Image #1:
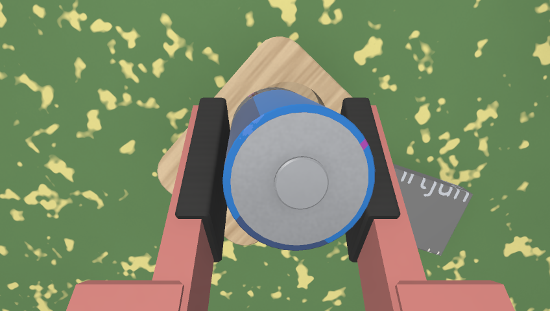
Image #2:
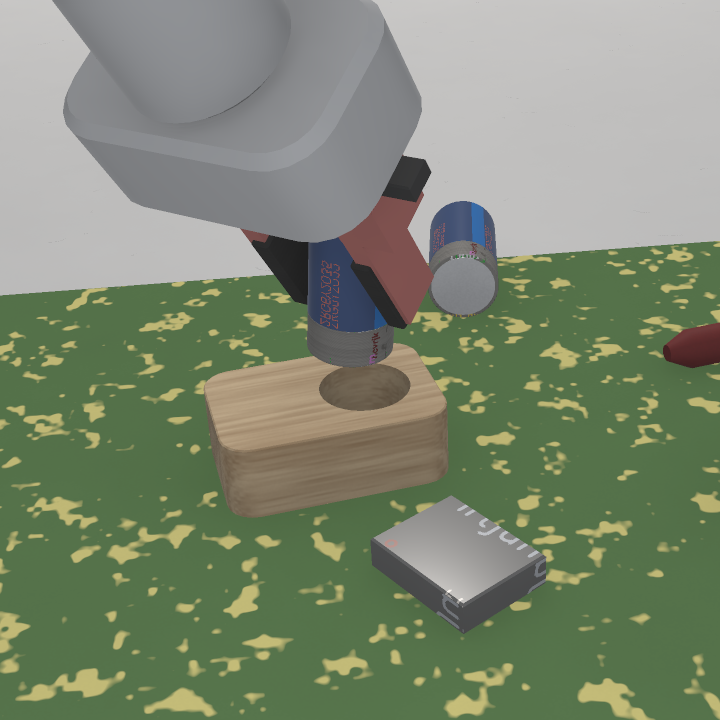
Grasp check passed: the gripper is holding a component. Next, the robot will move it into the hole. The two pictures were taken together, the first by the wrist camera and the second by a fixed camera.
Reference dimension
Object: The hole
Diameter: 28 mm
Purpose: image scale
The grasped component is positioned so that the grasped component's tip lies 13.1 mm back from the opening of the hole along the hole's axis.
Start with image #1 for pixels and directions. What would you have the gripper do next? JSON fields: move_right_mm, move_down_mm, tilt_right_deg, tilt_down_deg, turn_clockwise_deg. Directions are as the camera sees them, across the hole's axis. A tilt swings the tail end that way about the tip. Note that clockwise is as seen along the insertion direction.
{"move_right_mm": 4.5, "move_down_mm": 0.2, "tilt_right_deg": -5, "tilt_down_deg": 1, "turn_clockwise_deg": 0}
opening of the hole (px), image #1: (287, 123)
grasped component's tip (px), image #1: (273, 130)
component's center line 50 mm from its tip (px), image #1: (300, 182)
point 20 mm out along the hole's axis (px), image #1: (289, 135)
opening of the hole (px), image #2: (364, 386)
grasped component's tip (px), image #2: (350, 345)
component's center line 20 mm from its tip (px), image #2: (352, 287)
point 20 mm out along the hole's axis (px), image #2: (361, 328)
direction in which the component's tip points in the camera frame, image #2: [-0.03, 0.85, 0.53]
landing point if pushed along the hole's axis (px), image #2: (352, 382)
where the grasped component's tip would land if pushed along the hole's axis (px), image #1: (274, 122)
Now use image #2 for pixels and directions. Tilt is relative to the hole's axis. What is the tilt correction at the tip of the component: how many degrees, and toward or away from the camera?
2° toward the camera
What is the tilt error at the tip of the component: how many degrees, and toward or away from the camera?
2° away from the camera
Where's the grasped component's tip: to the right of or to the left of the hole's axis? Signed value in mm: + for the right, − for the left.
-3.6
